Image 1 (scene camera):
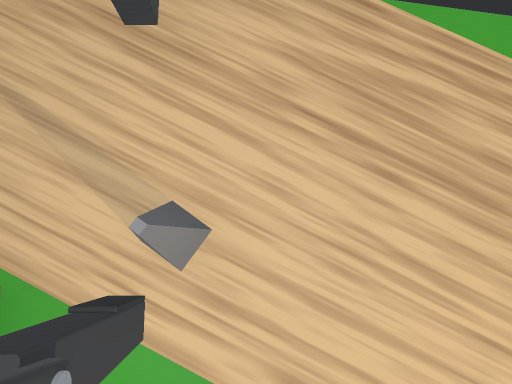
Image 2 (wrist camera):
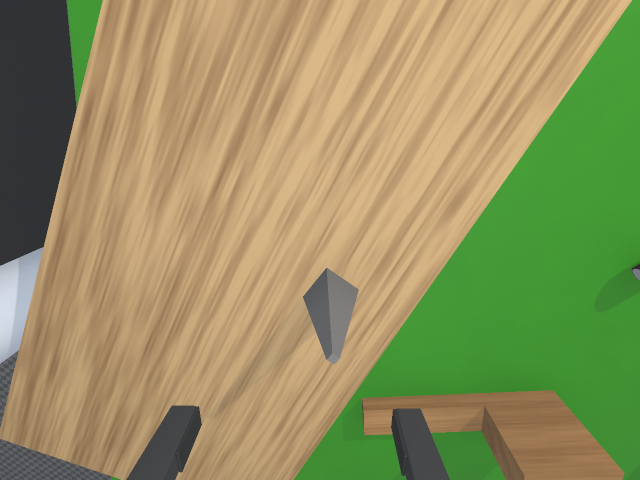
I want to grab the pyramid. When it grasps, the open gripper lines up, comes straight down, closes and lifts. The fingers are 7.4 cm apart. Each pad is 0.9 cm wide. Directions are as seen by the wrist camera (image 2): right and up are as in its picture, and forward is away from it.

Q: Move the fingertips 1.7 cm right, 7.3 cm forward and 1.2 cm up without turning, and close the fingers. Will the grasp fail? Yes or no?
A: No
